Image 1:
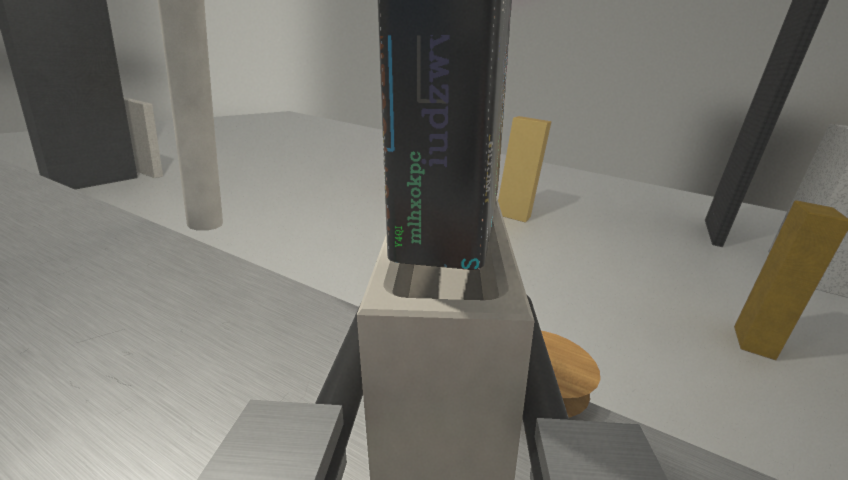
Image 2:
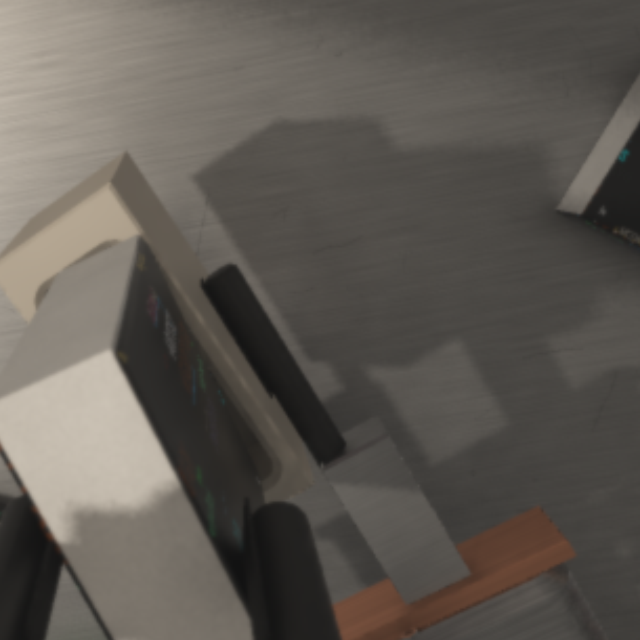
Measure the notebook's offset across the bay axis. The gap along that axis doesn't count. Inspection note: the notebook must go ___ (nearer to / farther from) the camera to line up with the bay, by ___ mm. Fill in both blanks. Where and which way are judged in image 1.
Nearer to, 2 mm

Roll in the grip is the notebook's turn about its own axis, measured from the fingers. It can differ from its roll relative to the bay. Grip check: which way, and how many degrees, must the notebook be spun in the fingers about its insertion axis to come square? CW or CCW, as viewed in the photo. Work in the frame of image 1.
CW 26°

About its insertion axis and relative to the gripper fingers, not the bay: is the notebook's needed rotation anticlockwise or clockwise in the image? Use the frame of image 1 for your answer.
clockwise

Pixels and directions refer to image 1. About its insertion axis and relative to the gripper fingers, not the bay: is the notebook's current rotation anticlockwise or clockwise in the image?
anticlockwise

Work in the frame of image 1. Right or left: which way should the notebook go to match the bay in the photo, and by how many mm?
Left, 2 mm

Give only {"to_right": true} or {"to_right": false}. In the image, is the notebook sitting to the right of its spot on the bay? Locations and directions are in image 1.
{"to_right": true}

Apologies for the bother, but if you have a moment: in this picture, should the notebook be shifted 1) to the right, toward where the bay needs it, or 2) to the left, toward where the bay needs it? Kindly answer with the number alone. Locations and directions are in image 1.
2

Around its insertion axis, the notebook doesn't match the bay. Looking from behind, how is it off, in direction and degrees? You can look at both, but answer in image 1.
Clockwise by 8°
